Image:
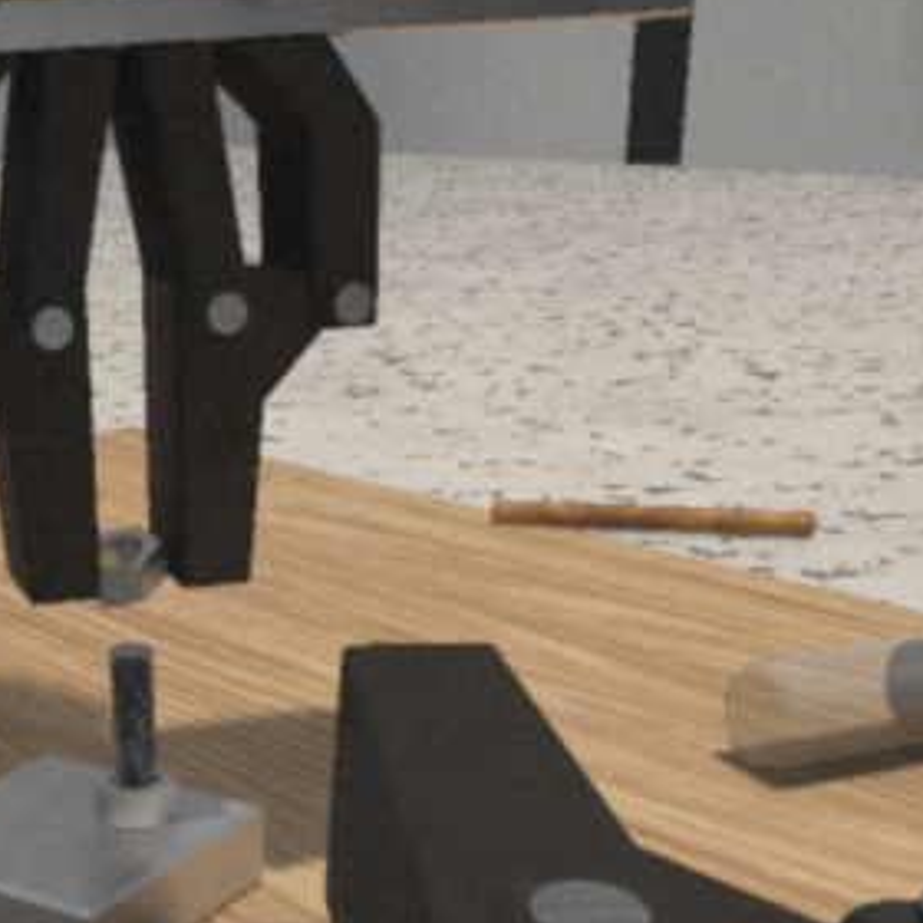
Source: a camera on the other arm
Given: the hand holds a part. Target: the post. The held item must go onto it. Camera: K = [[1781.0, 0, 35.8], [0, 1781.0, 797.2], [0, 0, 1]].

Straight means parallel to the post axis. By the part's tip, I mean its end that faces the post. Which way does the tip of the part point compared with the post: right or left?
Right
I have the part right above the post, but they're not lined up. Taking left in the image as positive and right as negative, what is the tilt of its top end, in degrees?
14°
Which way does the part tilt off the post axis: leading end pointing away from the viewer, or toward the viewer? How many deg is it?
21° away
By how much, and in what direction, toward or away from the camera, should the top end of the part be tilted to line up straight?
21° away from the camera
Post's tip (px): (130, 649)
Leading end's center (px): (128, 583)
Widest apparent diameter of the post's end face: 45 px
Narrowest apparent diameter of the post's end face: 14 px
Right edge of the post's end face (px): (153, 648)
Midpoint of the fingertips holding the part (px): (126, 576)
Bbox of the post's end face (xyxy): [108, 641, 153, 656]
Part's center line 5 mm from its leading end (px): (117, 552)
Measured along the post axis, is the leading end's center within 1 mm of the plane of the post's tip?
No
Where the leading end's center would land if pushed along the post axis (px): (130, 649)
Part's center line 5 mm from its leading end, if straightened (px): (127, 544)
